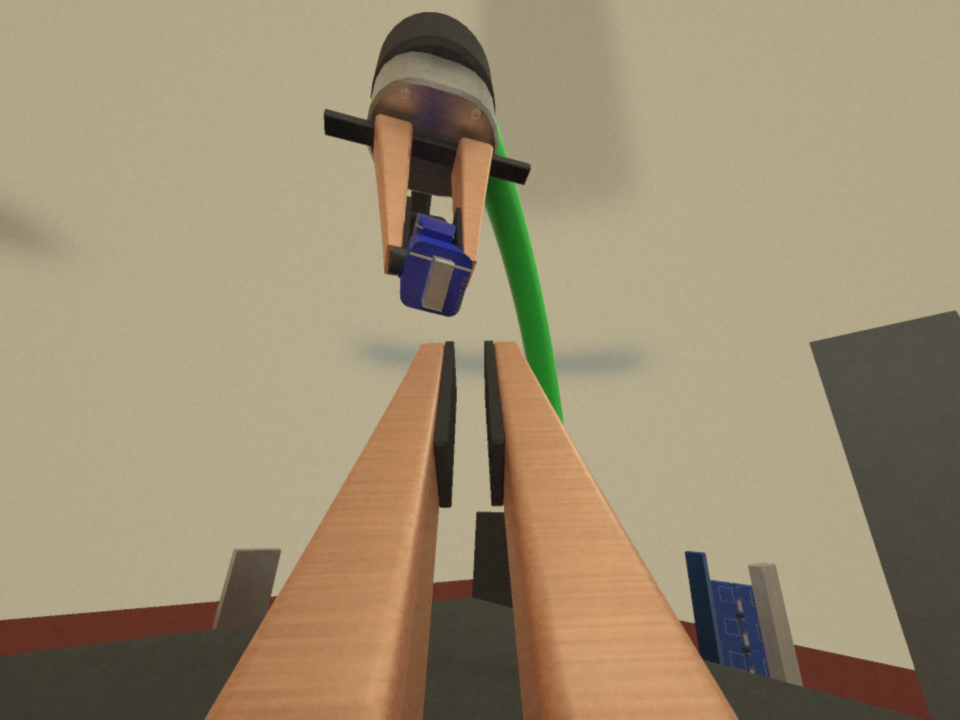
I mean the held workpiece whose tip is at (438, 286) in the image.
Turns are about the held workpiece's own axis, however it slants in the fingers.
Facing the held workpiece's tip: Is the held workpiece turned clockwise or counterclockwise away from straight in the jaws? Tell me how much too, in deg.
5.8 degrees clockwise

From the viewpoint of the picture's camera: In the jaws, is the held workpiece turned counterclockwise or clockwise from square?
clockwise

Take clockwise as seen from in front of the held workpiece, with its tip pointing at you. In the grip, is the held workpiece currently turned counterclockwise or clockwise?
clockwise

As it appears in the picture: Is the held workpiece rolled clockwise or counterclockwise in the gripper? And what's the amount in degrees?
5.8 degrees clockwise
